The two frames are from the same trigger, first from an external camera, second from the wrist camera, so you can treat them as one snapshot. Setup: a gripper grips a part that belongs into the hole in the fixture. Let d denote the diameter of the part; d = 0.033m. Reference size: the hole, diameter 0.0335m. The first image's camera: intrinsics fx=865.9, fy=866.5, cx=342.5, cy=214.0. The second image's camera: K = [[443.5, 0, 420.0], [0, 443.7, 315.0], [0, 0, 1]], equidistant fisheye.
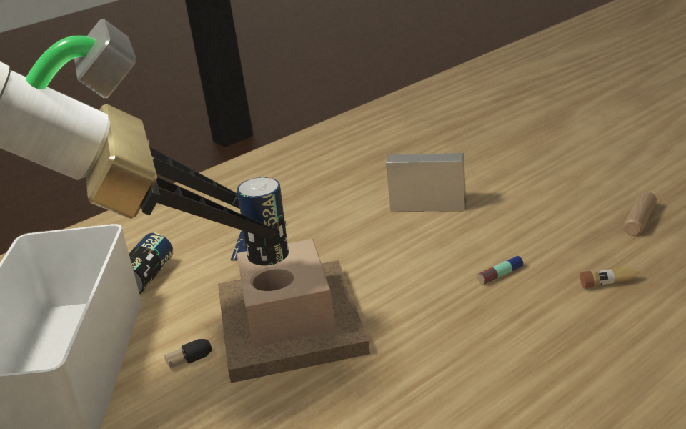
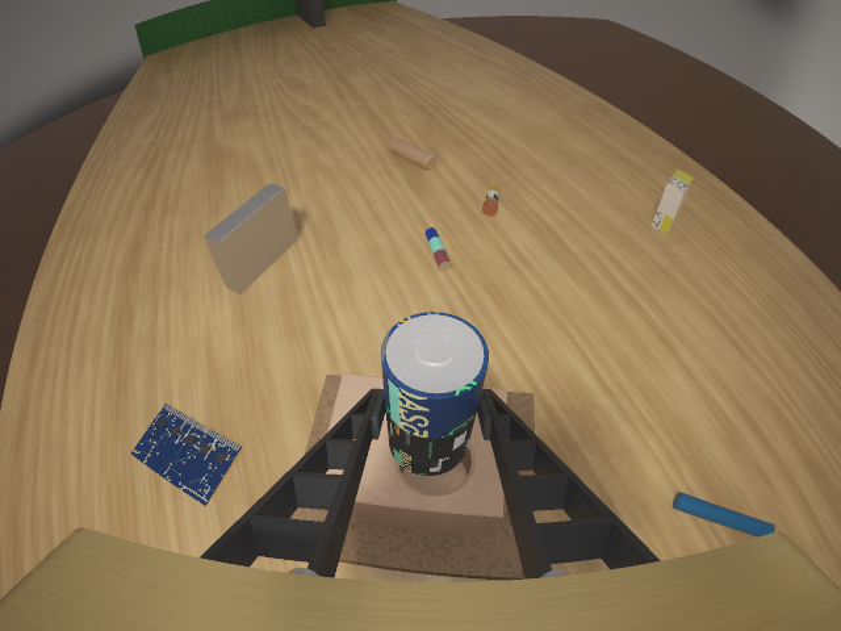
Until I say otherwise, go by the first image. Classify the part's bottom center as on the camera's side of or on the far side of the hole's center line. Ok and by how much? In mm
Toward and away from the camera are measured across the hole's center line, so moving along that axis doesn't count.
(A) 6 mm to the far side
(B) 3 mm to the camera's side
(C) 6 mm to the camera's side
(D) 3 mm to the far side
D

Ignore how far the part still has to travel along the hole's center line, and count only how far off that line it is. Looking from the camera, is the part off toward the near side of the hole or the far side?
Far side

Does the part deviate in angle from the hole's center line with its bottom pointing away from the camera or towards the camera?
Away

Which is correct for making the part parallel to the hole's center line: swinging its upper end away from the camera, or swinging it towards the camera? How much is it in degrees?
Away, 2°
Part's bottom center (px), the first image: (268,254)
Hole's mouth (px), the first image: (272,278)
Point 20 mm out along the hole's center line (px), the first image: (269,256)
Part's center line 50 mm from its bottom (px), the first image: (260,199)
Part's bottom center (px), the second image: (428,439)
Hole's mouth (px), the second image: (435,458)
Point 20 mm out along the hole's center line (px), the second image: (435,440)
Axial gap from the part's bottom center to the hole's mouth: 21 mm
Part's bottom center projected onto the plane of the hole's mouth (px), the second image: (428,458)
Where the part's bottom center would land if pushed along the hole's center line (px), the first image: (272,276)

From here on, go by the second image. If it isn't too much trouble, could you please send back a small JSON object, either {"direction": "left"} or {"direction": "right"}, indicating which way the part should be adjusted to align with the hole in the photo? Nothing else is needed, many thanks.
{"direction": "right"}

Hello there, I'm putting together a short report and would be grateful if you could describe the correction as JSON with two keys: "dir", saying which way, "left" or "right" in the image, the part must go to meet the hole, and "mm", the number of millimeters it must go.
{"dir": "right", "mm": 3}
